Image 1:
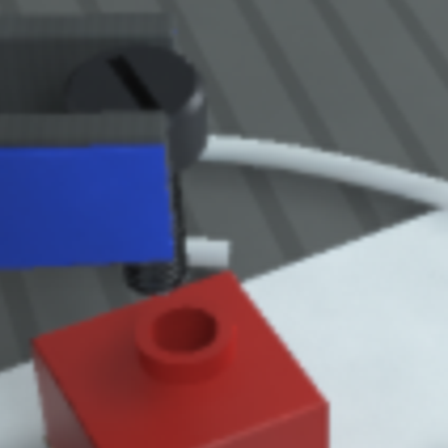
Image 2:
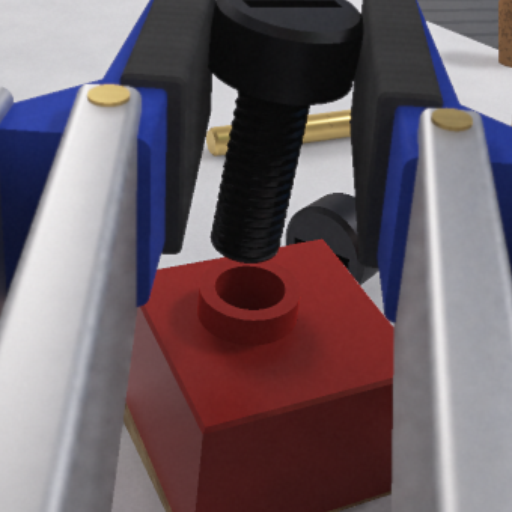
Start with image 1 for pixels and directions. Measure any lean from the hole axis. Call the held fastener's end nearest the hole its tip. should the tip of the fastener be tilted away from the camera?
no
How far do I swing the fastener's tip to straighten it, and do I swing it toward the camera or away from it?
4°, toward the camera
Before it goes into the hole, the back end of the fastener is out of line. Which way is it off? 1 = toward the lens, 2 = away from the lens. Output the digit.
1
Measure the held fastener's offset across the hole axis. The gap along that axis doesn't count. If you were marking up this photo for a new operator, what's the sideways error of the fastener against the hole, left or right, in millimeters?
Left, 4.0 mm
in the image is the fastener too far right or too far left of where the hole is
too far left
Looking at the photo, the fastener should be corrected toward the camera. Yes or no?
Yes
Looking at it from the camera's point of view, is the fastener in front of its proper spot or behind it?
behind
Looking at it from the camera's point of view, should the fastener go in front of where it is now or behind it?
front
